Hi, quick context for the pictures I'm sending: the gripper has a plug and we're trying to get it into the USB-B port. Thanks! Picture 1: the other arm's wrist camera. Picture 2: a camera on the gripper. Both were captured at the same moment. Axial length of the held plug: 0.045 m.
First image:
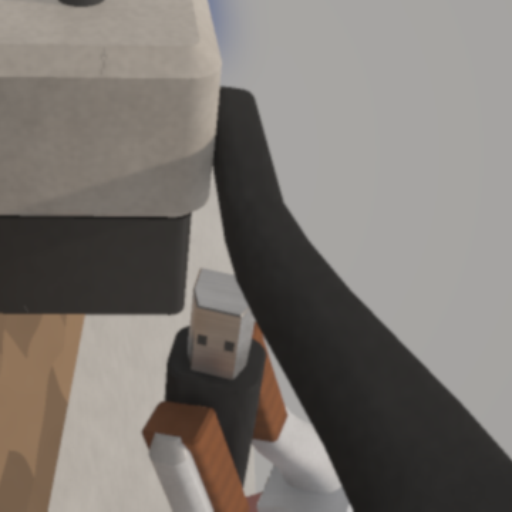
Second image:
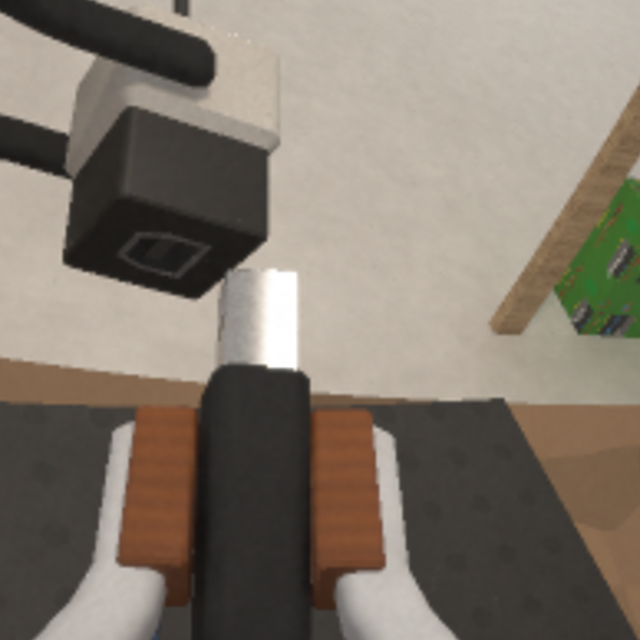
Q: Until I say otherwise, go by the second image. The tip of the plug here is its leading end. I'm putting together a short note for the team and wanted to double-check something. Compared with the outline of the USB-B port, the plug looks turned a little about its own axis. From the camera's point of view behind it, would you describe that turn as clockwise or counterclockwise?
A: Counterclockwise
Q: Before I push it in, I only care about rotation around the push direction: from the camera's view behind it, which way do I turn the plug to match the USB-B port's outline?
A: Clockwise
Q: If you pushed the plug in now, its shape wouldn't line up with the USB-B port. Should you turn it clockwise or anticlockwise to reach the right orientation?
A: Turn it clockwise.
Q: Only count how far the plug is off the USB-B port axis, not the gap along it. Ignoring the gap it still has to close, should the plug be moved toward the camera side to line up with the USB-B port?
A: No
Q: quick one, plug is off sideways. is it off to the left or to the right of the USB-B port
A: to the right
